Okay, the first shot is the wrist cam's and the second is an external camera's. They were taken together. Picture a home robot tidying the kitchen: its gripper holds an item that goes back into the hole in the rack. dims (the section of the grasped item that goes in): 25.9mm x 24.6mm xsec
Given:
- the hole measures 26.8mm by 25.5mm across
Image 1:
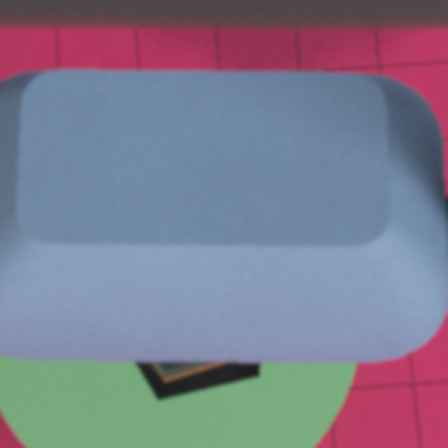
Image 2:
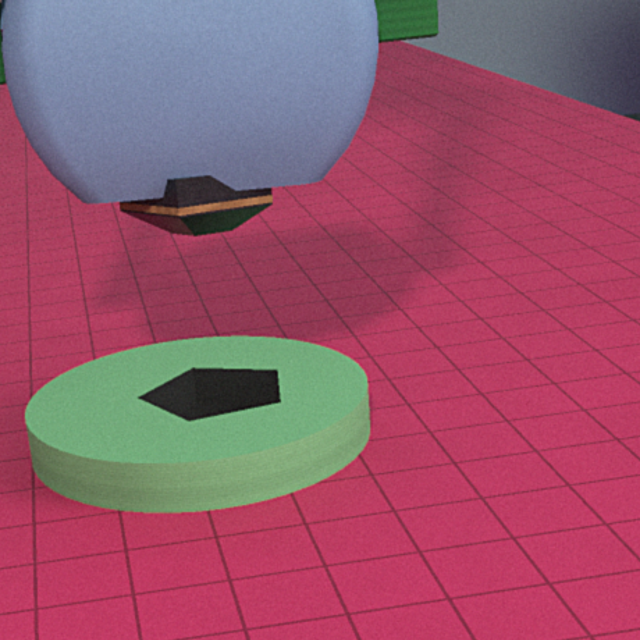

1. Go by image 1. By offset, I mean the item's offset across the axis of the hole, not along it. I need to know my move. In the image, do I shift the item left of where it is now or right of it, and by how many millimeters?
Left of it, 0.8 mm

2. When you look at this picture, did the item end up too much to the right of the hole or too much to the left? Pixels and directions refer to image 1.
right

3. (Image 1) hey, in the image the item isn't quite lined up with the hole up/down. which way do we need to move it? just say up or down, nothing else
up

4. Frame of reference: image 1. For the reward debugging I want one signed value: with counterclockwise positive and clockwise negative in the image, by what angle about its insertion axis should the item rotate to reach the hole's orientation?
-4°

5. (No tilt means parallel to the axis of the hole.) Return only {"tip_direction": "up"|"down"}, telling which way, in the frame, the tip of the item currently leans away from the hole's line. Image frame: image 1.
{"tip_direction": "down"}
